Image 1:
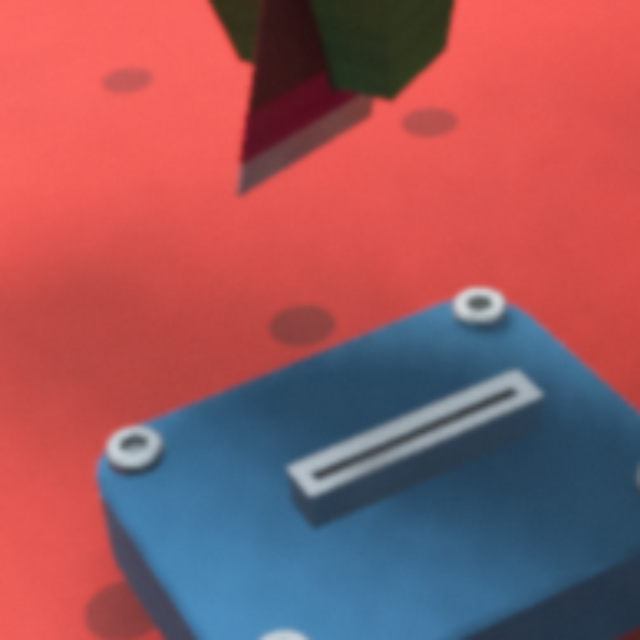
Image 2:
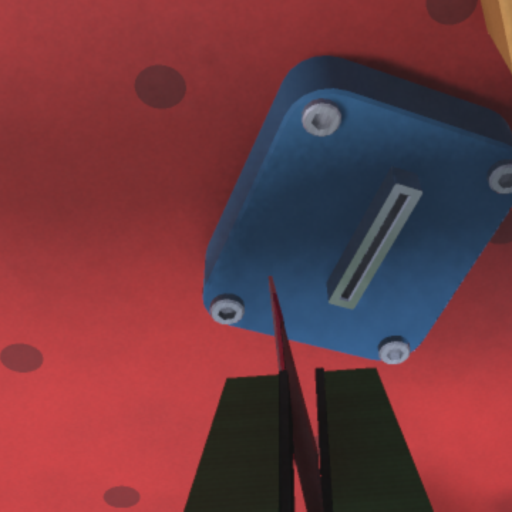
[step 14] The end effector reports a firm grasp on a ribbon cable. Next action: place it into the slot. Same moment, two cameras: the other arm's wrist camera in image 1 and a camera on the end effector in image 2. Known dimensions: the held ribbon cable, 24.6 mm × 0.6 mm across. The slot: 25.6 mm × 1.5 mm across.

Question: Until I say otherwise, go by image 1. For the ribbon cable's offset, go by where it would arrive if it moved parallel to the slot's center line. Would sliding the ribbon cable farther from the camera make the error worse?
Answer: Yes

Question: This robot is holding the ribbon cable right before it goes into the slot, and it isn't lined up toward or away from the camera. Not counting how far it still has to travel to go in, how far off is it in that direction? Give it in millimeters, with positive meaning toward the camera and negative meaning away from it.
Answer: -15.8 mm

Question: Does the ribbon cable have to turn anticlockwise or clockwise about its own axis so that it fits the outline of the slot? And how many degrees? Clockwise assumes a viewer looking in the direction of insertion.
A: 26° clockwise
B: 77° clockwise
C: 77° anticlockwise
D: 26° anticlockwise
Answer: A

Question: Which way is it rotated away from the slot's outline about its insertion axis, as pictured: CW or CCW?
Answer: CCW

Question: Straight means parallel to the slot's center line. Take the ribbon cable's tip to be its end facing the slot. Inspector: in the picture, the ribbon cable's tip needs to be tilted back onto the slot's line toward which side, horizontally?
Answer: Right

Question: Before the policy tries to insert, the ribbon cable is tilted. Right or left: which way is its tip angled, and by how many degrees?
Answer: Left, 12 degrees

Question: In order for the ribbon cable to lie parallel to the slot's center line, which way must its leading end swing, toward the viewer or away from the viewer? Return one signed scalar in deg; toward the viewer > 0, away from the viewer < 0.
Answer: -2

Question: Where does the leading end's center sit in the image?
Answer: (306, 154)

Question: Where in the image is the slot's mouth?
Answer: (416, 430)

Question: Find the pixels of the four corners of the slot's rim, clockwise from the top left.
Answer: (310, 470), (512, 384), (519, 391), (317, 479)

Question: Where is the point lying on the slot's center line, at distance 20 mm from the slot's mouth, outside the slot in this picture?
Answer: (410, 284)

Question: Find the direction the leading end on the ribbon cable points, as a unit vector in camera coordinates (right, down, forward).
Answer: [-0.11, 0.81, 0.57]

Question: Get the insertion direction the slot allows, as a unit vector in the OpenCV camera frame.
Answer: [0.10, 0.80, 0.60]

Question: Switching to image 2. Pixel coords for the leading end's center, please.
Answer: (277, 347)

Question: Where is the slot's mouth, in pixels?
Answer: (373, 249)

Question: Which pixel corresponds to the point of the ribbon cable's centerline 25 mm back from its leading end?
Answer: (312, 487)

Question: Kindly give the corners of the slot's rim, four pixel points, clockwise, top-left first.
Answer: (400, 194), (408, 197), (348, 300), (341, 298)

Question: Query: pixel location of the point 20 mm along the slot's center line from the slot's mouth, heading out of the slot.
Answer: (390, 336)

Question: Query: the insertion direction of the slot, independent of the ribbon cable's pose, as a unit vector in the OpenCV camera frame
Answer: [-0.08, -0.50, 0.86]

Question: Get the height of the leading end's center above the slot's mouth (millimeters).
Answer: 26.3 mm

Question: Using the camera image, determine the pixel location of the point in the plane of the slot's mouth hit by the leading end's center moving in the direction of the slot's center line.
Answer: (274, 228)

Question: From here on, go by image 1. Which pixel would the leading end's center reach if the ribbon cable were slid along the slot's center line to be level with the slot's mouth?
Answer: (322, 344)

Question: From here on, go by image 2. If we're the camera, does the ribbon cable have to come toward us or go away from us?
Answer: away from us

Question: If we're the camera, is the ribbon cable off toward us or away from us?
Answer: toward us
